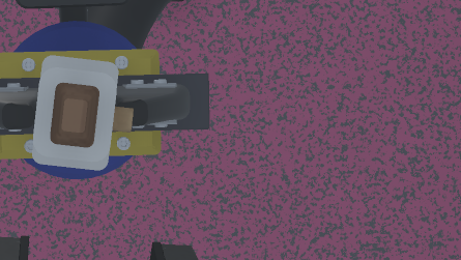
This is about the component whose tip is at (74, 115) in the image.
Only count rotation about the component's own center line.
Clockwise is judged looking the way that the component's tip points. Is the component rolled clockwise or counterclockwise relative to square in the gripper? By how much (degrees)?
8° counterclockwise
